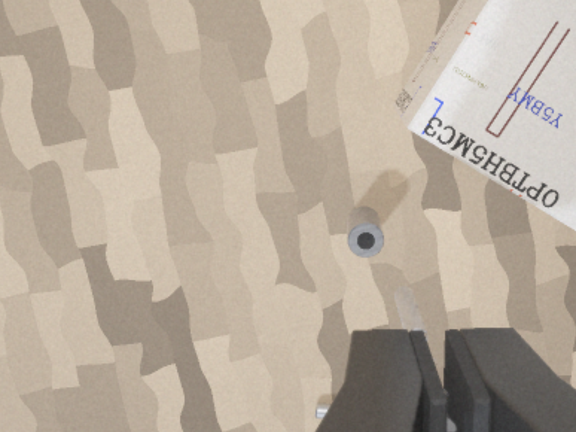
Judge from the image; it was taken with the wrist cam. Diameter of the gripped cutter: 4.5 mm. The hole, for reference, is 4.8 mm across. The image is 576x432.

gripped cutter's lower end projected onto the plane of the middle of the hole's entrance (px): (395, 261)
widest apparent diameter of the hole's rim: 18 px
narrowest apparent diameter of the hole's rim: 17 px
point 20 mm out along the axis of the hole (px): (369, 269)

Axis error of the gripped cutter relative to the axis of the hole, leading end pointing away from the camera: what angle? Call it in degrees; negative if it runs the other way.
2
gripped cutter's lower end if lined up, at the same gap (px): (370, 271)
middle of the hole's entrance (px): (366, 240)
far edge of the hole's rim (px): (367, 249)
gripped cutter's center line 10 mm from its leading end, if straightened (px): (408, 313)

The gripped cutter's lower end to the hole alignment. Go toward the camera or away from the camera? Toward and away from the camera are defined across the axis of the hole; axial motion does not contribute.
toward
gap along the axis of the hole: 21.0 mm
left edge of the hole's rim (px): (357, 242)
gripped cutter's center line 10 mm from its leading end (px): (409, 311)
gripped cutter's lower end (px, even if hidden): (403, 294)
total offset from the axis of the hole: 9.9 mm
